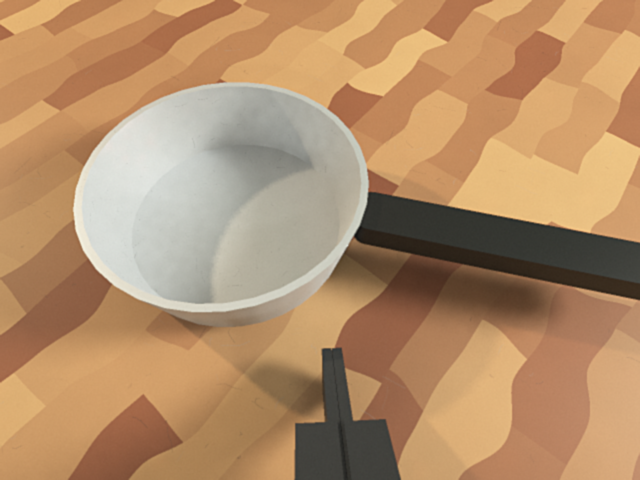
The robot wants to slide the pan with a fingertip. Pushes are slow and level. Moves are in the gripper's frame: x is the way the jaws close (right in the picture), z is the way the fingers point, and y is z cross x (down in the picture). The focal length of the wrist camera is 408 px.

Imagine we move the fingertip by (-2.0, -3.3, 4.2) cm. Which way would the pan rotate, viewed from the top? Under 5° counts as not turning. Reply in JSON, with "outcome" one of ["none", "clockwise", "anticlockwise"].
{"outcome": "none"}

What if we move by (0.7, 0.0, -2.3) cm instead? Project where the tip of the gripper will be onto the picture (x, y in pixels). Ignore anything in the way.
(354, 404)

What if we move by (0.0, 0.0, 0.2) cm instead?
(331, 365)

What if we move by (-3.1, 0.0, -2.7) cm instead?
(255, 416)
